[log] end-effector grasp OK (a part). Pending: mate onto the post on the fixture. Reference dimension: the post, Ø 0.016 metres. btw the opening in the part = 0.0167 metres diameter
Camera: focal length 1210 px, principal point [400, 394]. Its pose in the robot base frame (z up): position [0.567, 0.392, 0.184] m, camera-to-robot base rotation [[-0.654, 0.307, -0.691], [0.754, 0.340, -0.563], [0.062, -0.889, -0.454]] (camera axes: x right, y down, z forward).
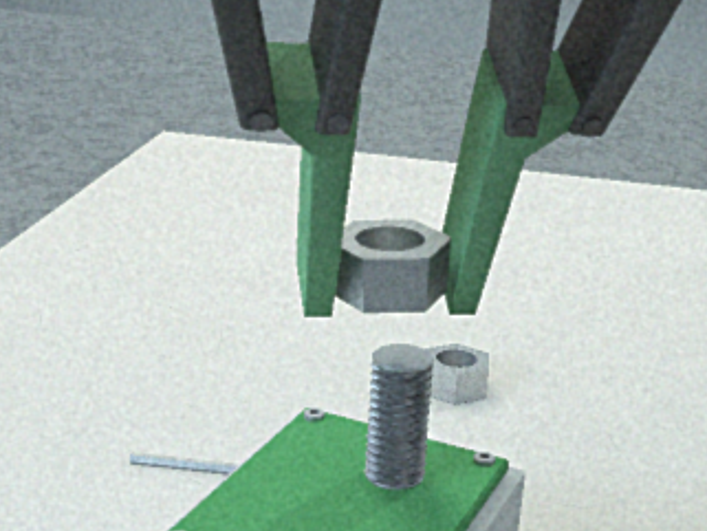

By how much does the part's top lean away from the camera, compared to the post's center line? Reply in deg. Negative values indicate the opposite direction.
-1
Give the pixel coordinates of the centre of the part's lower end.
[388, 291]
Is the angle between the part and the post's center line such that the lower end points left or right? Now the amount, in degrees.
2° right
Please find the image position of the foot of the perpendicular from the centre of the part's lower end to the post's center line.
[407, 291]
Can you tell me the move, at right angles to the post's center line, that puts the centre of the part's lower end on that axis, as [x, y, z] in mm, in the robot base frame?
[-3.8, 2.7, 0.0]
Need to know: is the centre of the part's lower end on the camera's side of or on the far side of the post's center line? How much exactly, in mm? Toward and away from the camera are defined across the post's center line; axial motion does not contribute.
1 mm to the camera's side
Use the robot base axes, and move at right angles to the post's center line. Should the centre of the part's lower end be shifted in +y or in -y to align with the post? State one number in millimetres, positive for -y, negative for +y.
-3
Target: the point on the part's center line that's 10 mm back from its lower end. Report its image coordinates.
[389, 252]
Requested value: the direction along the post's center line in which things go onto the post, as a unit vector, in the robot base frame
[0.00, 0.00, -1.00]
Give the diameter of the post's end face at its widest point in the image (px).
58
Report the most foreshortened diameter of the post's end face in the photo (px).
25
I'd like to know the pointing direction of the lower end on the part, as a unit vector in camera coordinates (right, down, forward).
[-0.03, 0.88, 0.47]
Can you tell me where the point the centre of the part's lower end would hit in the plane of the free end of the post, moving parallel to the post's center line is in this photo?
[384, 356]
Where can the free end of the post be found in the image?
[402, 355]
